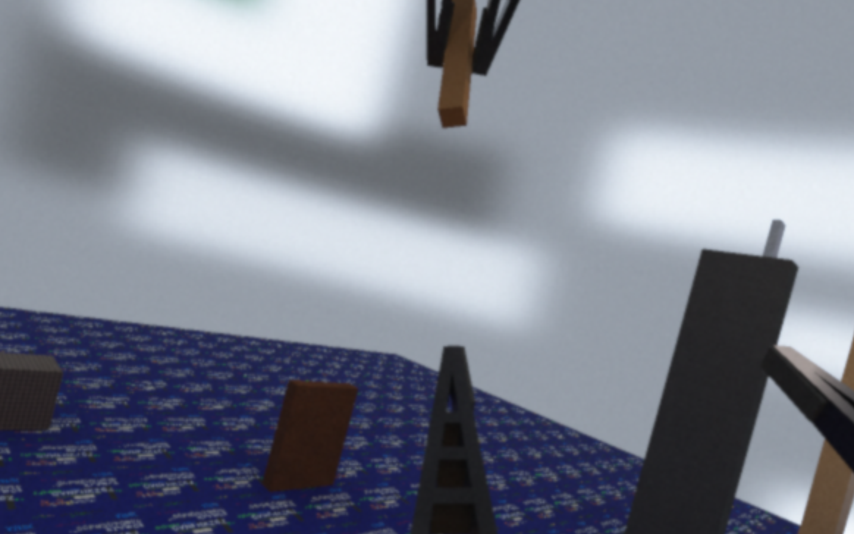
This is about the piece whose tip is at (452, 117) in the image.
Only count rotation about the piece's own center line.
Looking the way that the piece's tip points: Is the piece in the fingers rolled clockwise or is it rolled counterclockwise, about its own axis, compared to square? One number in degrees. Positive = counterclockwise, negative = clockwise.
-21.6

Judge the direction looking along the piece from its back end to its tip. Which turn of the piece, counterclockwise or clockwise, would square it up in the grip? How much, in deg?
counterclockwise, 21.6 degrees

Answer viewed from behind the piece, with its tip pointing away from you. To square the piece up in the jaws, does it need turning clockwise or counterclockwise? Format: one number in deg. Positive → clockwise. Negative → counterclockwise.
-21.6

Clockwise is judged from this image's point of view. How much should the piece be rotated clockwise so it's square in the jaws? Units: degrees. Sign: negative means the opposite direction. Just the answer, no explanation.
+21.6
